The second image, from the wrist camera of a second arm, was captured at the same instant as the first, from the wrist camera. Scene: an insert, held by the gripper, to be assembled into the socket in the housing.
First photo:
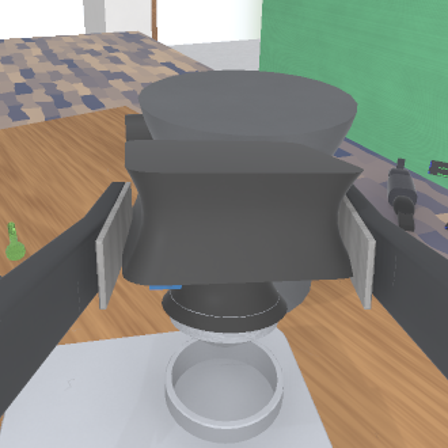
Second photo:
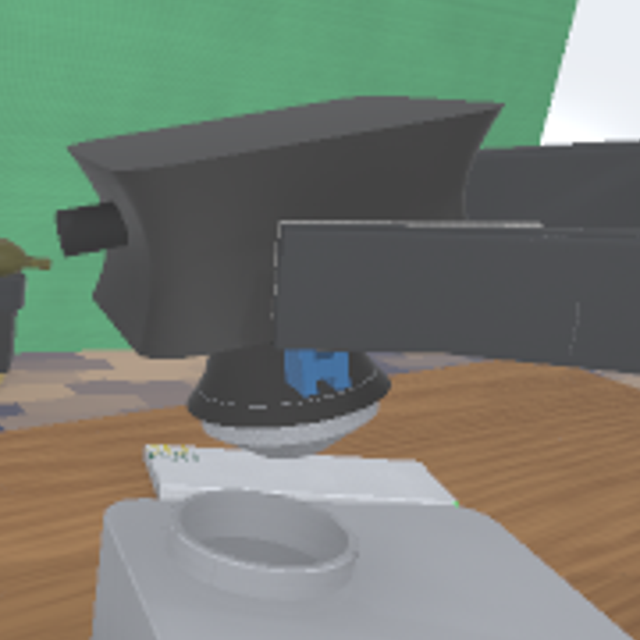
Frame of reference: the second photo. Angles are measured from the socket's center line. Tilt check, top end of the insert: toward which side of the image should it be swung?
Right
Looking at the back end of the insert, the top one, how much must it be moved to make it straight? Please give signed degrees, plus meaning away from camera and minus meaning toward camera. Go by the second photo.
+2°
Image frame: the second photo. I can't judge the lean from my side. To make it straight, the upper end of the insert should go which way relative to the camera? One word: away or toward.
away
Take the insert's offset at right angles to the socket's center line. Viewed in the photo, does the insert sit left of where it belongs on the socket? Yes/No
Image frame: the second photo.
No
